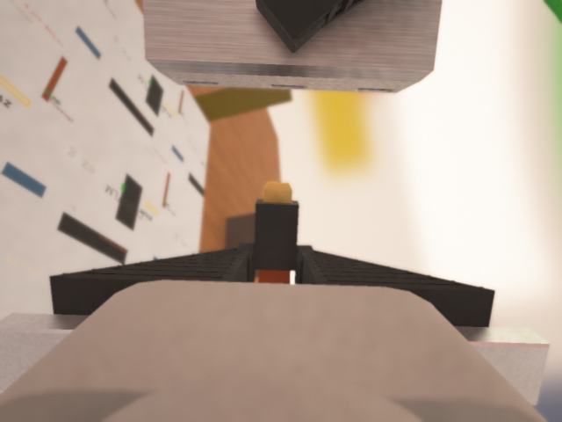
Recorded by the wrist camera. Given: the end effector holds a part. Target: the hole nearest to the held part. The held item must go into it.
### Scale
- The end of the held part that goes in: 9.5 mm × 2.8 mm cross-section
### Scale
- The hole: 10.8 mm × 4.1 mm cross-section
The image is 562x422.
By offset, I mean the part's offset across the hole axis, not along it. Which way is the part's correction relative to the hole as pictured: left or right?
Right
